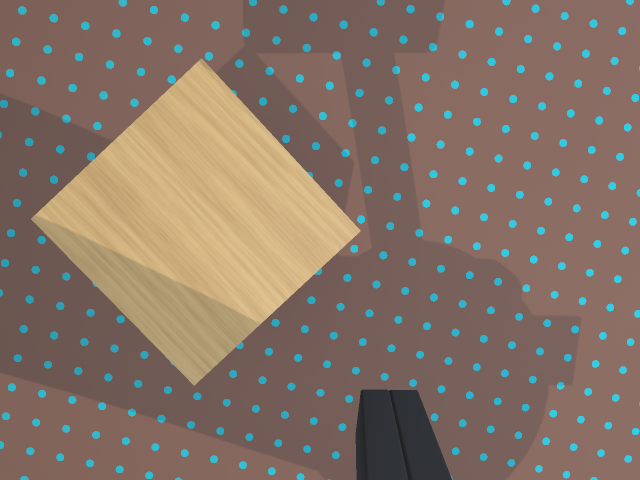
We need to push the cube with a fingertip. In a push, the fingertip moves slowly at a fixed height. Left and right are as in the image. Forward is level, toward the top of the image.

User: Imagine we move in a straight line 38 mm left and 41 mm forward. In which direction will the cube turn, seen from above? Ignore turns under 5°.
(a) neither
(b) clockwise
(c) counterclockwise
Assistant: a

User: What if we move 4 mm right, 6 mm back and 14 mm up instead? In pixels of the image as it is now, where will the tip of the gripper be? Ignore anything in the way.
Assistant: (411, 462)

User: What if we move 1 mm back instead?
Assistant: (384, 412)

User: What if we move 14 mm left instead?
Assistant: (332, 409)

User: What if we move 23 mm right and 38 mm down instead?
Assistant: (429, 358)
